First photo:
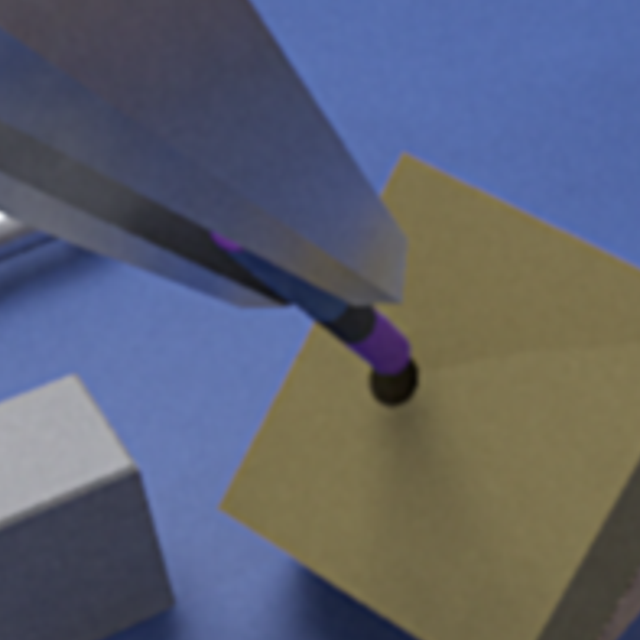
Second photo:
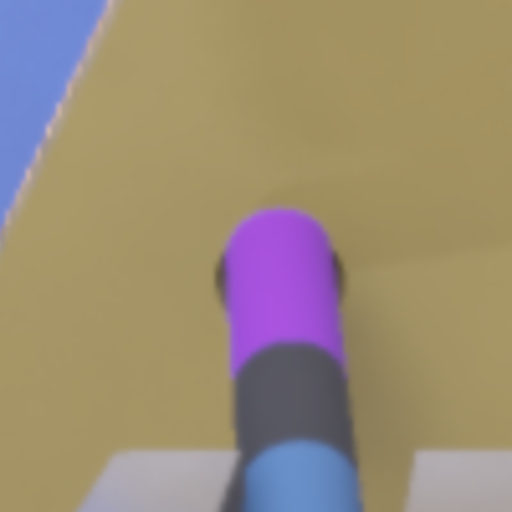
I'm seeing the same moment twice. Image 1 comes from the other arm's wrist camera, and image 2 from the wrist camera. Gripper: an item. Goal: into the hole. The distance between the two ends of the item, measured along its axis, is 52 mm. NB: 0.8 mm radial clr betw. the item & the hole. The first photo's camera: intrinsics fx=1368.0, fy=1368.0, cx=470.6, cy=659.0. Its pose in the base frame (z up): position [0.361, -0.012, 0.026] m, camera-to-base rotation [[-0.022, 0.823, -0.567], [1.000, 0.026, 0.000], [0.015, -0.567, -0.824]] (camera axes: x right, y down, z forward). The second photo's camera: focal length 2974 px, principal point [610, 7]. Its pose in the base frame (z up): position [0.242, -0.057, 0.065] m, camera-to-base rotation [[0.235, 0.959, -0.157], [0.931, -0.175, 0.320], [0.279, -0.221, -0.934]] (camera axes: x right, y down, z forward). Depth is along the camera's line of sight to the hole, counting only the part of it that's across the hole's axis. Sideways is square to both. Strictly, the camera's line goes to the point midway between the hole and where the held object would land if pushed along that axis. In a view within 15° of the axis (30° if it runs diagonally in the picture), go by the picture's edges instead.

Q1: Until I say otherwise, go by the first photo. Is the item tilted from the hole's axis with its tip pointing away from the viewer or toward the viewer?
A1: Away

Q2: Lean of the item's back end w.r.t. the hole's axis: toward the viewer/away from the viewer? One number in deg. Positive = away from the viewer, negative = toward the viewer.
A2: -7
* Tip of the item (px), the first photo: [389, 352]
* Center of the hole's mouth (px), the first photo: [393, 379]
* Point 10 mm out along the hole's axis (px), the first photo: [361, 361]
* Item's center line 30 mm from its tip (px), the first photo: [313, 286]
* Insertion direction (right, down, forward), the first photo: [0.36, 0.04, 0.93]
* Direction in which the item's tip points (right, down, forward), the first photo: [0.23, 0.03, 0.97]
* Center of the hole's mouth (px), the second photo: [280, 282]
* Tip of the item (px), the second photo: [278, 253]
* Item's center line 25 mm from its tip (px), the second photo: [298, 482]
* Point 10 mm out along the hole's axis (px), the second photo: [261, 365]
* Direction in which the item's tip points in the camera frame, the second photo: [-0.14, -0.37, 0.92]
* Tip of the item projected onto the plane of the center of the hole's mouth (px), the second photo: [283, 235]
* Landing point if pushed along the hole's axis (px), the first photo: [397, 356]
